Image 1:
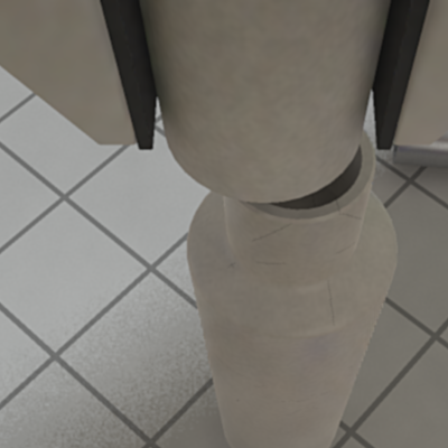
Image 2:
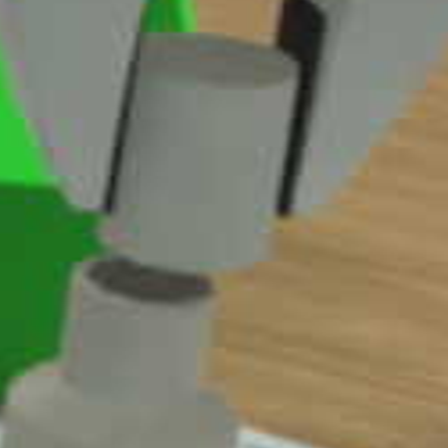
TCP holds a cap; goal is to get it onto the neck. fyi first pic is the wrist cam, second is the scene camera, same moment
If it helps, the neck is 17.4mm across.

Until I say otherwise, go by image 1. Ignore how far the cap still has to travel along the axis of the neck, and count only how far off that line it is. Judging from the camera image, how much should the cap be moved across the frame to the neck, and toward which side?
3.9 mm toward the right

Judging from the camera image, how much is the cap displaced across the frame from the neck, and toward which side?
3.9 mm toward the left

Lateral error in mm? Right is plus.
-3.9 mm
